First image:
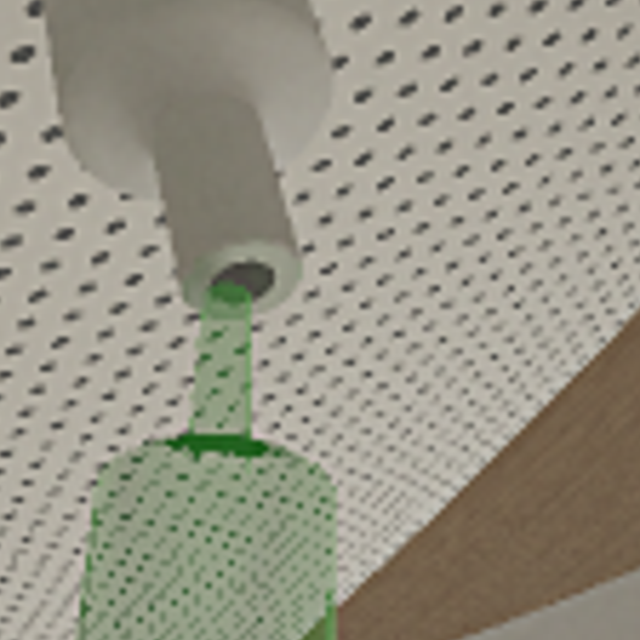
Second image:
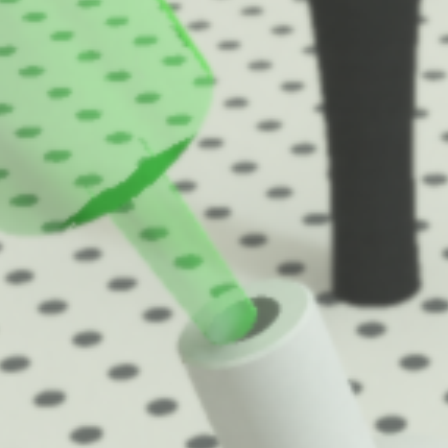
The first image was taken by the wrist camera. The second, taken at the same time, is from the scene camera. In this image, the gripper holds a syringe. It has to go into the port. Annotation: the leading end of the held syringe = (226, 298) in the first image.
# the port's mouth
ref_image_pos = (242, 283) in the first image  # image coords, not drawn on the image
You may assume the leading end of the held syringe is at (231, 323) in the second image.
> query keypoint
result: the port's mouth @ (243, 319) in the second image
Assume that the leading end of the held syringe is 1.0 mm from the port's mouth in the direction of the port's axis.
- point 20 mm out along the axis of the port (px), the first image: (283, 456)
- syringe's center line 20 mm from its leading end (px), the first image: (216, 476)
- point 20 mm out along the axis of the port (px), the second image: (158, 121)
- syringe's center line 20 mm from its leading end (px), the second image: (110, 158)
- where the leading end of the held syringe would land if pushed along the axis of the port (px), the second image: (235, 333)
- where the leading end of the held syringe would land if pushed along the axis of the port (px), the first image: (224, 290)
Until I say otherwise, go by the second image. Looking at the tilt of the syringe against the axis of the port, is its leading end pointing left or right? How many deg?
10° right
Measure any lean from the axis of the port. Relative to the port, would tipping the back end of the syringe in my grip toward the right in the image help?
Yes
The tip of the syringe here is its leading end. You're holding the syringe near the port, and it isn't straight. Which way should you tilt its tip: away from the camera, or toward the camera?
toward
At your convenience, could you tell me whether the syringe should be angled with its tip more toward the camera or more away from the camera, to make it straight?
Toward
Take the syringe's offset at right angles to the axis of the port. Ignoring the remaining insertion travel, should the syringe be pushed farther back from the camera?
Yes.
